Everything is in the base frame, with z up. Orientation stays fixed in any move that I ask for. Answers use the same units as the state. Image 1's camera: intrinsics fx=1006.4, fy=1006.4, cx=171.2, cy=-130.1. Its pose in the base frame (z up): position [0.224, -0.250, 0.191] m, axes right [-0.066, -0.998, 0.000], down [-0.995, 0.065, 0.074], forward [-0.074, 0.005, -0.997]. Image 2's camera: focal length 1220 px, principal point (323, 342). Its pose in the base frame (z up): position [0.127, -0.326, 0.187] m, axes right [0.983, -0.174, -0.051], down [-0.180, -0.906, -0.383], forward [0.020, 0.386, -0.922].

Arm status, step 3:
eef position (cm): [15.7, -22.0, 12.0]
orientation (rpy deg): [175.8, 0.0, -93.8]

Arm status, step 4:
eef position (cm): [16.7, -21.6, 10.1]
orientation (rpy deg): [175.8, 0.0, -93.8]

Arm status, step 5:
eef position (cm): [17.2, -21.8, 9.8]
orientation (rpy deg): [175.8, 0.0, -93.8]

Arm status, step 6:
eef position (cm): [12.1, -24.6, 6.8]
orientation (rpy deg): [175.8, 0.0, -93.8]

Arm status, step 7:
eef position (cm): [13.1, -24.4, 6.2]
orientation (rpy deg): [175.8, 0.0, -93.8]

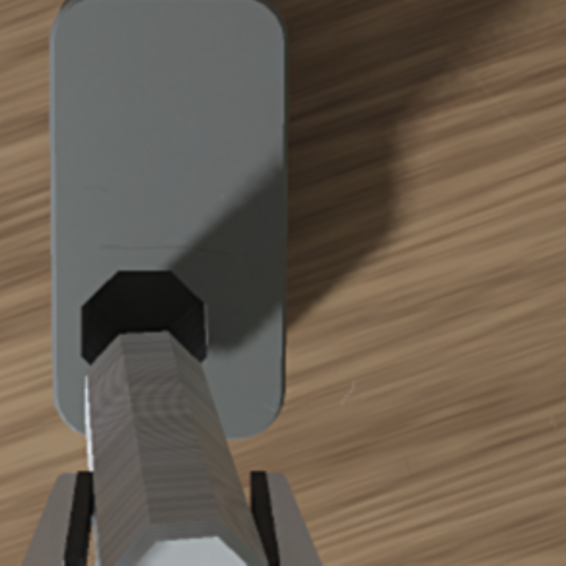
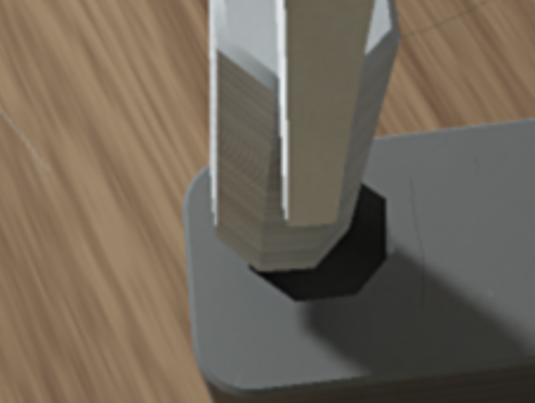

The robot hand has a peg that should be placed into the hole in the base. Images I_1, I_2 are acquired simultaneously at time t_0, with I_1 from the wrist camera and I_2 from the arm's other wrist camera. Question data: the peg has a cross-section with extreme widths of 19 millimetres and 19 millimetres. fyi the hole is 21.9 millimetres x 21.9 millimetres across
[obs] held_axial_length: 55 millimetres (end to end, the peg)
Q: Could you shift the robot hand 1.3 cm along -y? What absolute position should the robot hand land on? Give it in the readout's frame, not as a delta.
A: [13.1, -25.7, 6.2]
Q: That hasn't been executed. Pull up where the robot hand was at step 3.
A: [15.7, -22.0, 12.0]
